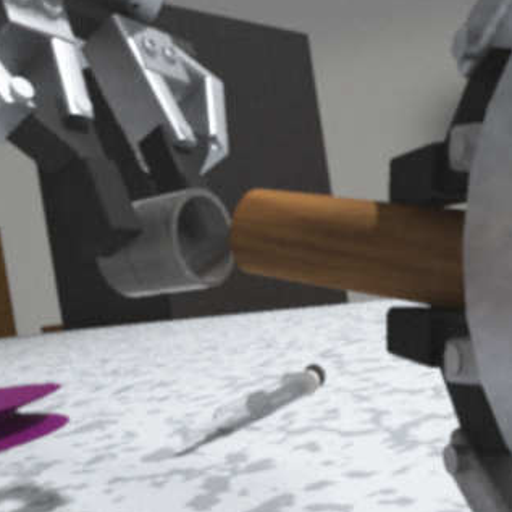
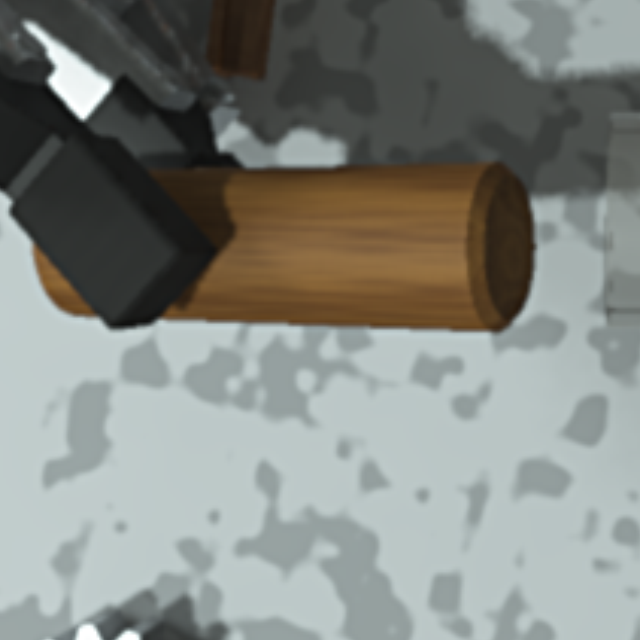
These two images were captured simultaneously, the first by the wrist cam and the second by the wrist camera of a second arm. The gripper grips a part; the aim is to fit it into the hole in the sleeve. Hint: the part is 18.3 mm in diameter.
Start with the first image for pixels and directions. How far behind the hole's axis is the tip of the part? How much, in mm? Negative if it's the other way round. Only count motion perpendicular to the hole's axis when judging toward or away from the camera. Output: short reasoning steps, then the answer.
The first image: tip at x=250, y=230, hole at x=205, y=237
The second image: tip at x=511, y=247, hole at x=609, y=221
Let g be the gap along the axis, d the offset away from the first image's camera, and s the offset downward in the first image
s ≈ 0.2 mm
In the first image it looks 9.9 mm out along the axis: 0.79 g + 0.62 d = 9.9
In the second image it looks 2.9 mm across the axis (down is positive): 0.99 d + 0.15 s = 2.9
Solving: g = 10.3 mm, d = 2.9 mm
So: 2.9
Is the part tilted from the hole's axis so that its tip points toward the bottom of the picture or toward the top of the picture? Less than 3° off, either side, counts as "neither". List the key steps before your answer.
Tip at x=250, y=230
30 mm back along its center line: x=377, y=248
If it were straight, that would be at x=377, y=208
The difference has a component of 39.5 px toward the bottom of the picture
At about 5.18 px/mm, that's 39.5 / 5.18 = 7.6 mm
Its tail end leans asin(7.6 / 30) = 15° that way, so its tip points toward the top of the picture
So: Up
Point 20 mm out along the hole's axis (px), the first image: x=280, y=224
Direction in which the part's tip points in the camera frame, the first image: [-0.83, -0.16, 0.53]
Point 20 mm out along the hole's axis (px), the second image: x=422, y=218
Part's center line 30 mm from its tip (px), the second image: x=270, y=245
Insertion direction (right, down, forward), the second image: [0.99, 0.02, -0.15]
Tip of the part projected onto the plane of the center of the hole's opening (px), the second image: x=608, y=249
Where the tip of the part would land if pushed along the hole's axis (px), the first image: x=213, y=237
